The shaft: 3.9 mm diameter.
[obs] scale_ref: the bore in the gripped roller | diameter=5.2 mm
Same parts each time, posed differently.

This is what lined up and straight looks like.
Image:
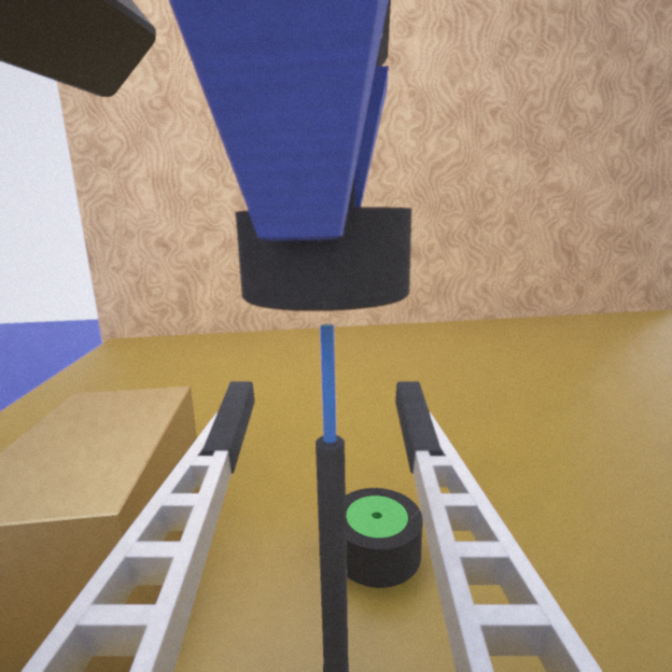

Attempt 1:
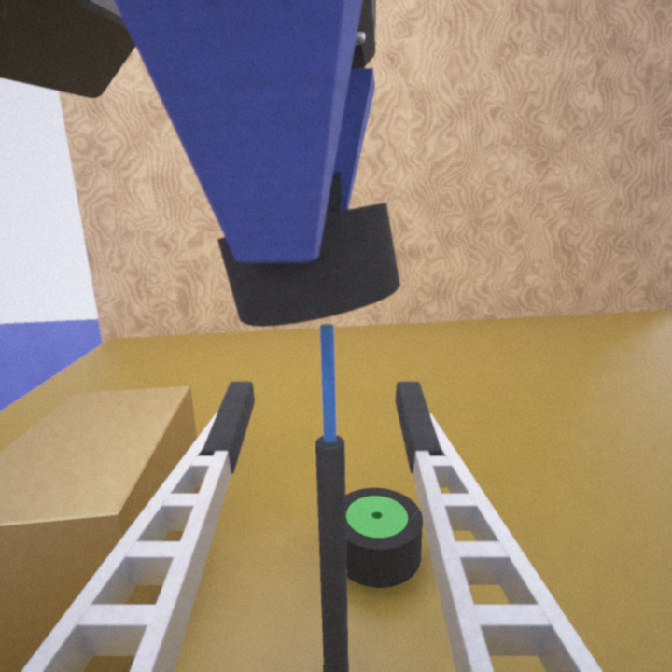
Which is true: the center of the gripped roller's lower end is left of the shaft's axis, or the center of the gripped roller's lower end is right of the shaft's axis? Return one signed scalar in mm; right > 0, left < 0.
-1.7

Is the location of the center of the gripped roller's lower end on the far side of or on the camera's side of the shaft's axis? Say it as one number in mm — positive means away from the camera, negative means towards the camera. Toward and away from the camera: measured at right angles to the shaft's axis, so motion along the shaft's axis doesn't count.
+1.3

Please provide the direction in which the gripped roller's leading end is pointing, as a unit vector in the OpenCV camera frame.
[0.21, 0.94, 0.26]

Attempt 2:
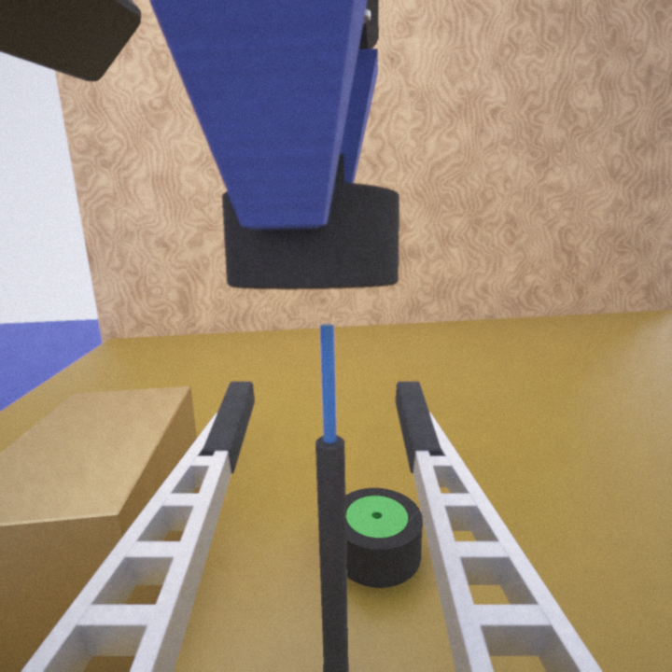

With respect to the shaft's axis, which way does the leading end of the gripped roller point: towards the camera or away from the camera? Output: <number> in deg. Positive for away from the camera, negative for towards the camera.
-5

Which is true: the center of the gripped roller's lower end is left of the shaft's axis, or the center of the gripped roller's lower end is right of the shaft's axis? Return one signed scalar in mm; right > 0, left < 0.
-3.3

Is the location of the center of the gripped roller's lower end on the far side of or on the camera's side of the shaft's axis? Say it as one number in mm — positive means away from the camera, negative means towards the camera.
-1.4

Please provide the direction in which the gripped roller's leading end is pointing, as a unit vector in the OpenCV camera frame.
[0.01, 0.99, 0.17]

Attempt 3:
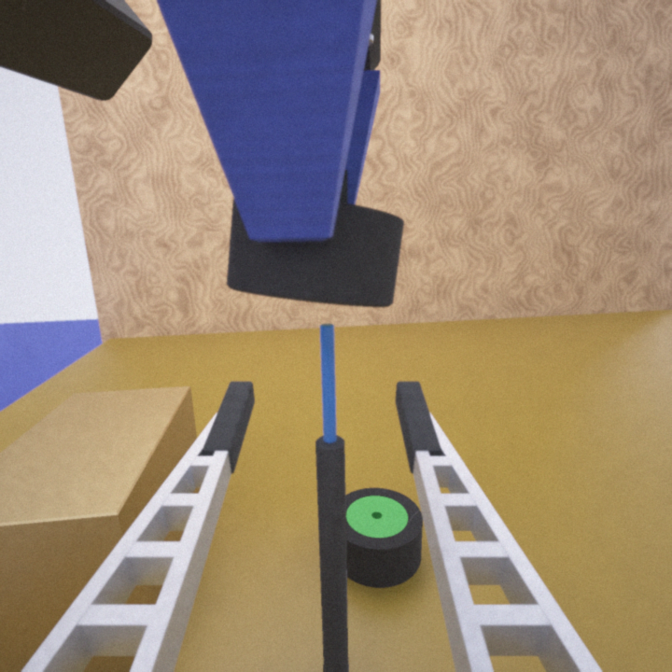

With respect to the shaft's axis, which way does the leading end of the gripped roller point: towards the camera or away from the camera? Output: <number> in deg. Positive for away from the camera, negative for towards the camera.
-6

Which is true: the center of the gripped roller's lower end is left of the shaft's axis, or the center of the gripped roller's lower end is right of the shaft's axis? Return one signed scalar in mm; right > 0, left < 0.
-4.2

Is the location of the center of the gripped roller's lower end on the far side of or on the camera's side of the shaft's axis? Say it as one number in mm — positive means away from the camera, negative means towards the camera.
+0.5

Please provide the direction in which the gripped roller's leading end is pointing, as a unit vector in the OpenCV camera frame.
[-0.12, 0.98, 0.15]

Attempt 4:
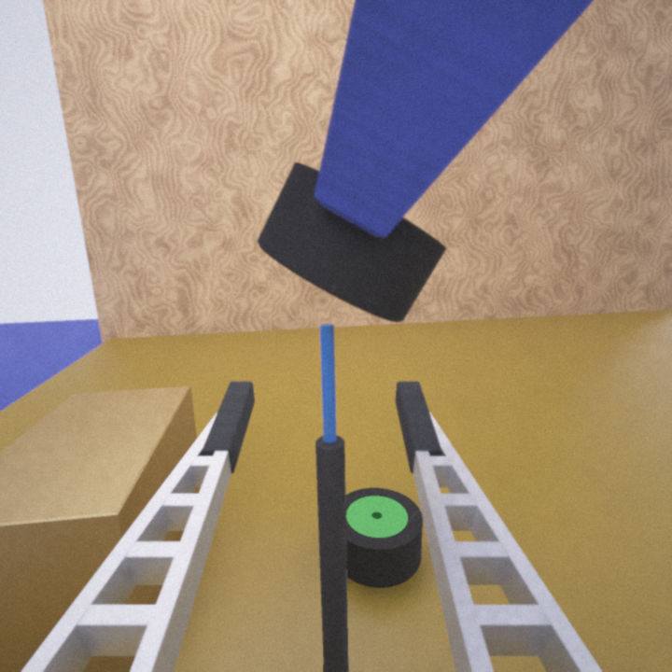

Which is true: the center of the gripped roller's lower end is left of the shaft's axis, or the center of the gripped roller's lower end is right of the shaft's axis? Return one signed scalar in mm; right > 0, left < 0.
+1.4

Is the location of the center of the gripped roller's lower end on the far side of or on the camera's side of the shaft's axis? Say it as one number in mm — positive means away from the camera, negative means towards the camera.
+1.6

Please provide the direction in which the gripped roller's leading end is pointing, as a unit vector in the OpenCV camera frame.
[-0.48, 0.85, 0.23]

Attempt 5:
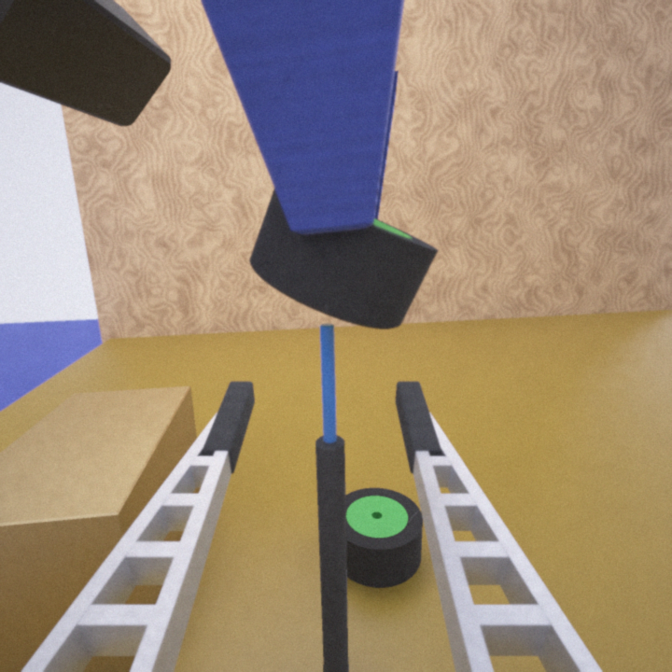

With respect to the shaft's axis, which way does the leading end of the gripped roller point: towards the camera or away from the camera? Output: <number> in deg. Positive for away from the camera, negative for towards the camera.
+6

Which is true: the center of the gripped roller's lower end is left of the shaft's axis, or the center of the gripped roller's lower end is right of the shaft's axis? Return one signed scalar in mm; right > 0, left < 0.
+0.2

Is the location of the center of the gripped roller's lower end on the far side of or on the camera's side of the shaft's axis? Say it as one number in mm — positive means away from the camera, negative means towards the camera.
+2.0

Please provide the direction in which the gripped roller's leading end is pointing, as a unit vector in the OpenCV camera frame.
[-0.39, 0.86, 0.32]
